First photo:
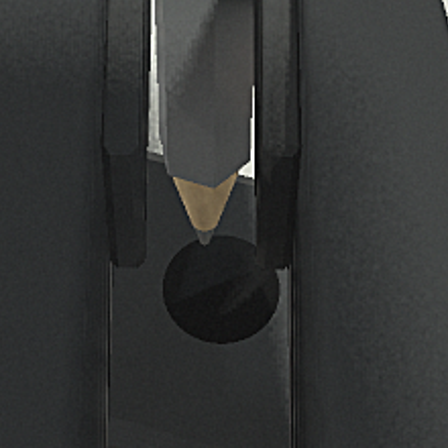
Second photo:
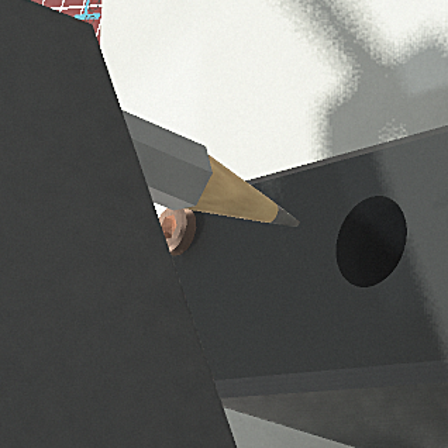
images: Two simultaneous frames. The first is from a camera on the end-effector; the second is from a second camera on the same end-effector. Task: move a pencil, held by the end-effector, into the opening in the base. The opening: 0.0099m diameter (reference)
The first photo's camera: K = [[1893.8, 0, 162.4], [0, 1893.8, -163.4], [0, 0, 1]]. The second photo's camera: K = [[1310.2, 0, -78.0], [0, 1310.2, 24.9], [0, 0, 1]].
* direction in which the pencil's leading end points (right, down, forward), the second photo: [0.86, 0.37, 0.34]
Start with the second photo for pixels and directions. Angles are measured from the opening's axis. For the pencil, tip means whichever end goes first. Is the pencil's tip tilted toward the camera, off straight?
Yes.
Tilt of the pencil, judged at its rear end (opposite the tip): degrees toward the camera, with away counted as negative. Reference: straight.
-1.6°
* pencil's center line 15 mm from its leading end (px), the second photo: (181, 174)
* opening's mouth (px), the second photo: (370, 241)
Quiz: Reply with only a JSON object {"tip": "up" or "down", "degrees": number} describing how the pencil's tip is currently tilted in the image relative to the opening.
{"tip": "down", "degrees": 1.7}
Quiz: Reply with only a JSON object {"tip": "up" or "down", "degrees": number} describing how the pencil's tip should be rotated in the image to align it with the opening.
{"tip": "up", "degrees": 1.7}
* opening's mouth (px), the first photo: (221, 288)
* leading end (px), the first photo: (204, 240)
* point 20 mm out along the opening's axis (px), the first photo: (223, 170)
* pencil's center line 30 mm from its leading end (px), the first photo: (204, 21)
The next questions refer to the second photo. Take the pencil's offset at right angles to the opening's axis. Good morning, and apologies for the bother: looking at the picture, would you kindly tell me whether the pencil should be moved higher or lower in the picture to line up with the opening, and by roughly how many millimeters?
Higher, by 1.0 mm
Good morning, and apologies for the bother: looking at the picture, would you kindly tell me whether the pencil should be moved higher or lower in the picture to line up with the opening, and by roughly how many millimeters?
Higher, by 1.0 mm
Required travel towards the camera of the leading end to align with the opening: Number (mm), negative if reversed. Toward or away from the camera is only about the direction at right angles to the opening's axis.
+0.9
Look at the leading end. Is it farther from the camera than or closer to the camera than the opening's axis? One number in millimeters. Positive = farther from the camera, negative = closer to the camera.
+0.9
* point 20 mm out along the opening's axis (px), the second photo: (221, 183)
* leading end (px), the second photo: (296, 223)
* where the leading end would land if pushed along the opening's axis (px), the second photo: (360, 248)
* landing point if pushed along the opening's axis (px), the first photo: (204, 290)
